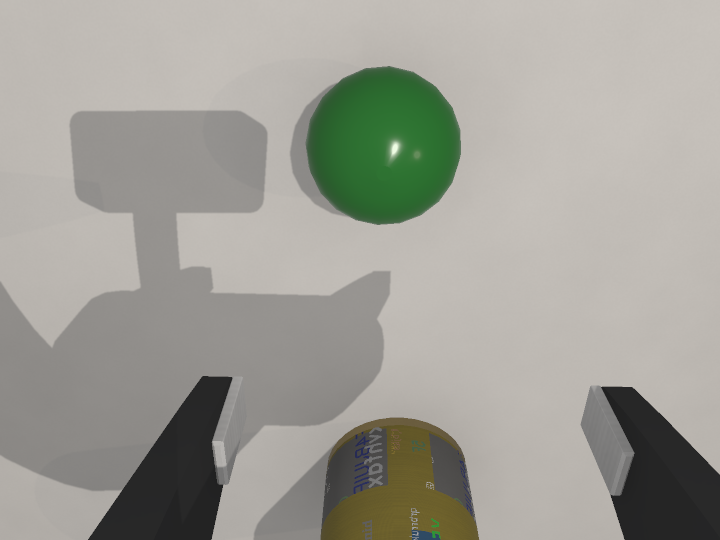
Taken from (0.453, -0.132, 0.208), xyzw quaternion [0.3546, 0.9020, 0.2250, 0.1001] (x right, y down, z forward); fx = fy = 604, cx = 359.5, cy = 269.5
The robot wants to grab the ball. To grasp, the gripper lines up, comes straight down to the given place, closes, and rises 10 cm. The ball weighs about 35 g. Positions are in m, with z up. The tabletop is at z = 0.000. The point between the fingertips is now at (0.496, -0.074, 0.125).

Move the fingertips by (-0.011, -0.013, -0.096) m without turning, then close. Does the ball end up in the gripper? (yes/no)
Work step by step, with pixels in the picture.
Open fingertips: (295, 144) and (492, 148)
Their height above the table: 0.029 m
Way in: clear.
The fingers overlap it by 0.019 m from their tips.
Width at the pads: 0.046 m
Once gripped, the pads press on it about 10° from head-on.
Weight: about 35 g
Center of mass: (383, 147), 0.002 m horizontally from the middle of where it's gripped
The pads can hold that.
Answer: yes
